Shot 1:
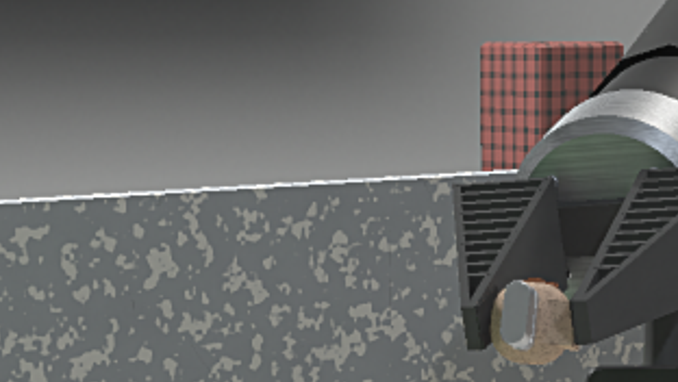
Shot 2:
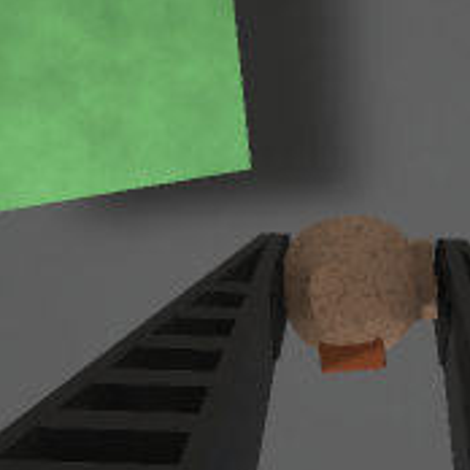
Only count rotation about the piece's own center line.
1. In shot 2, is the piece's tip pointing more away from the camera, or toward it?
away

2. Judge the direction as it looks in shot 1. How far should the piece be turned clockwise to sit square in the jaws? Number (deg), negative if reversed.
-7.5
